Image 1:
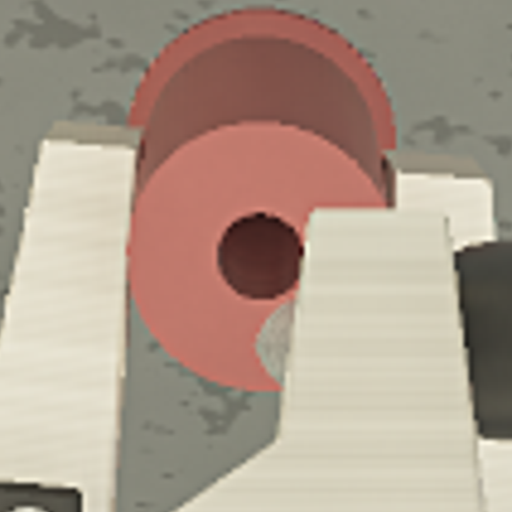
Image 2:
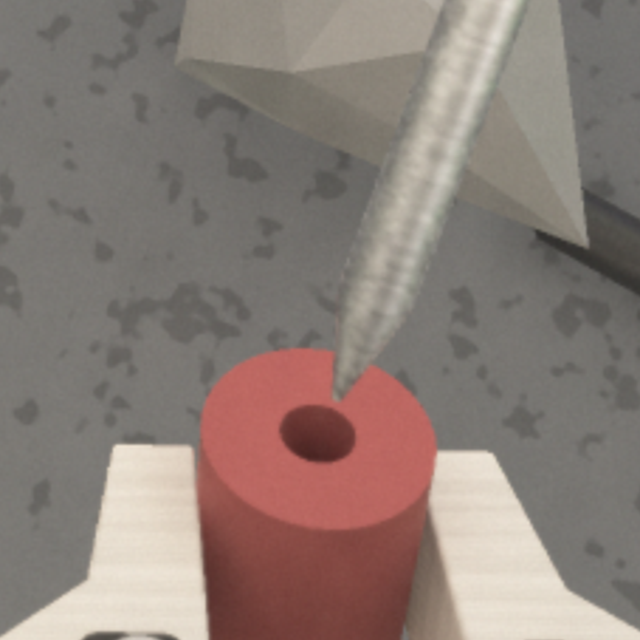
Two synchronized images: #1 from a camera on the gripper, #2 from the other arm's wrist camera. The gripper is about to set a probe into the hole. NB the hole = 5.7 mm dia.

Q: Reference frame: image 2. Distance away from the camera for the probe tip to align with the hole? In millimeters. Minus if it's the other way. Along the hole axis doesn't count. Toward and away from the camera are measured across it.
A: 3.3
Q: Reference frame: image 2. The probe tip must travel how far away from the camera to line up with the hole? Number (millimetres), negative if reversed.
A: 3.3
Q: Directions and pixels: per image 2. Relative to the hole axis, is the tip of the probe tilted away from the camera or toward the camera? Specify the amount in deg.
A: Toward, 23°
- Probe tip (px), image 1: (260, 346)
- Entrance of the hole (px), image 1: (260, 256)
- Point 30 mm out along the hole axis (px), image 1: (260, 422)
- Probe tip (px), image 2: (336, 399)
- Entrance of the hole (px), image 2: (317, 433)
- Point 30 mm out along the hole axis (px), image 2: (360, 111)
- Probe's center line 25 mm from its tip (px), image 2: (459, 72)
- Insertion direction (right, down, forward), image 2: [-0.01, 0.84, 0.54]
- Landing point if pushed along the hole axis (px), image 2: (326, 469)
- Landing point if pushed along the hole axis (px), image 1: (260, 309)
